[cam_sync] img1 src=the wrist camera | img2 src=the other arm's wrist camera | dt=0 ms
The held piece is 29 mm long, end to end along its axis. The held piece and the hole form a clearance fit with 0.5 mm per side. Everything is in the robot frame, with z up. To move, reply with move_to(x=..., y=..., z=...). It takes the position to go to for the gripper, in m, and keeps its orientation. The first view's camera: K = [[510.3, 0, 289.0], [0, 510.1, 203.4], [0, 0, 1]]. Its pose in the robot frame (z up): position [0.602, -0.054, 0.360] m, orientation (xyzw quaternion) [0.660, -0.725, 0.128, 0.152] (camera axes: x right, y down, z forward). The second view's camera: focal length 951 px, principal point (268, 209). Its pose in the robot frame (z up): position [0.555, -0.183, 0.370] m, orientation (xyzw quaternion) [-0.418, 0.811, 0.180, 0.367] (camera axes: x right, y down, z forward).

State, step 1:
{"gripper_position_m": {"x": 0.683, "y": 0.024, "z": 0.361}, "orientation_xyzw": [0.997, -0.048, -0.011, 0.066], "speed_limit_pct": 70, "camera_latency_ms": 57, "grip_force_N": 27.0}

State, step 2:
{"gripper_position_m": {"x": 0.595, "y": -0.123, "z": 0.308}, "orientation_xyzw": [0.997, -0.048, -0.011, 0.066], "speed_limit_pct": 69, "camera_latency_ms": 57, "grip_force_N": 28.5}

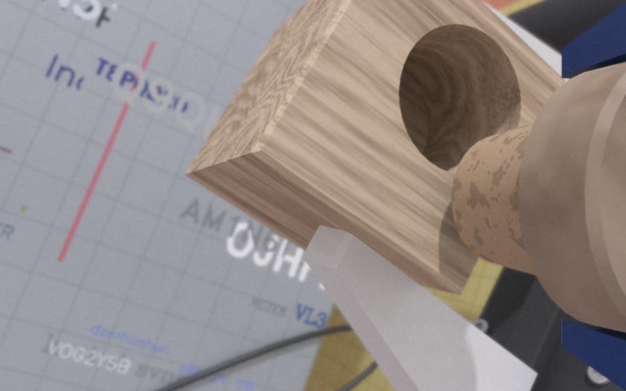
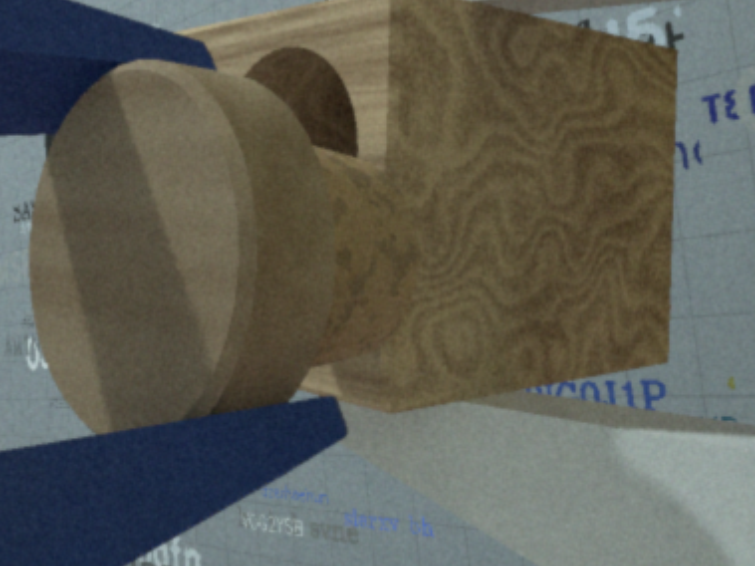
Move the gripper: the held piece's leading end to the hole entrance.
move_to(x=0.613, y=-0.119, z=0.304)

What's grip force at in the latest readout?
28.5 N

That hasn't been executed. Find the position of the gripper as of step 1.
{"x": 0.683, "y": 0.024, "z": 0.361}

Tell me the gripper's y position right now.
-0.123
